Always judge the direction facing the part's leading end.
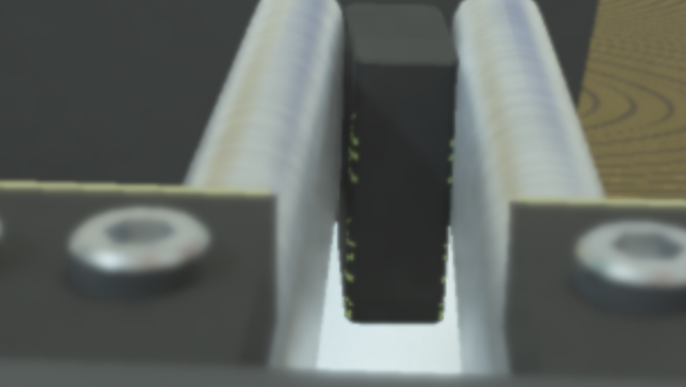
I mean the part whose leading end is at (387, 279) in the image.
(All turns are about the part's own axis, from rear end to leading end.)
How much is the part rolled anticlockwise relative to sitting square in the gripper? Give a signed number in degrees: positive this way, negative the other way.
-5

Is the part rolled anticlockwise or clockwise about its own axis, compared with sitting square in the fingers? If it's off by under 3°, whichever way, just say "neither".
clockwise

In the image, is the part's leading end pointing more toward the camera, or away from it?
away
